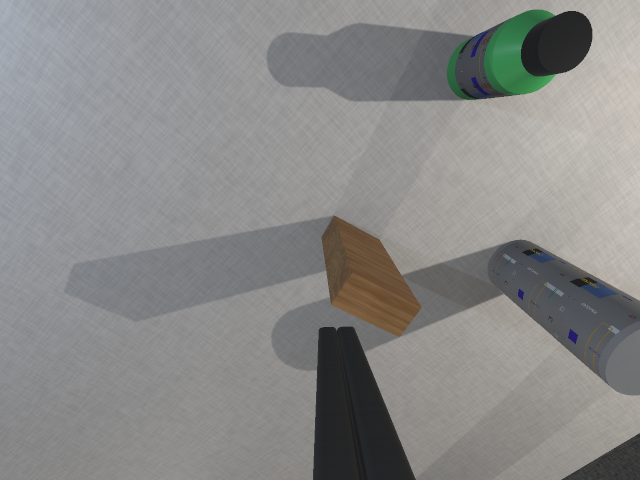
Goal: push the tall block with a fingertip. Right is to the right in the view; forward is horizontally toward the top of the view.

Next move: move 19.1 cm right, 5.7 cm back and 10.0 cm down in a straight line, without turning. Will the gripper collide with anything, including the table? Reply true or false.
true
